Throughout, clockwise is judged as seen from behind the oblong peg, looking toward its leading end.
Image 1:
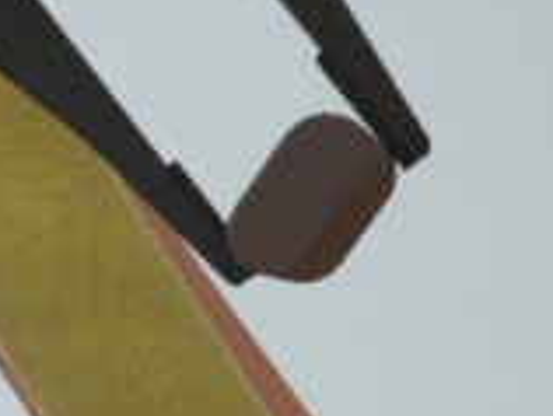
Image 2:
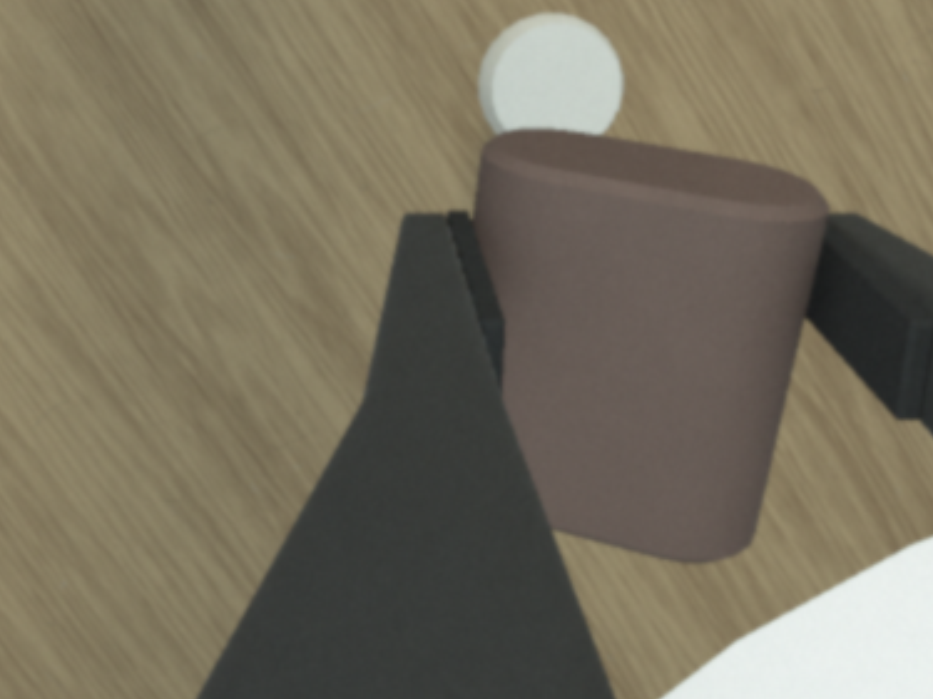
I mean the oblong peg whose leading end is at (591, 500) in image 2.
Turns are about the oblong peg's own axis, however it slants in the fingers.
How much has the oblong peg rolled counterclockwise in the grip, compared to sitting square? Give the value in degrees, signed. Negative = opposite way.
-20

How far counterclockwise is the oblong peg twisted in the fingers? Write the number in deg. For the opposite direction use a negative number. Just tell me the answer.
-20
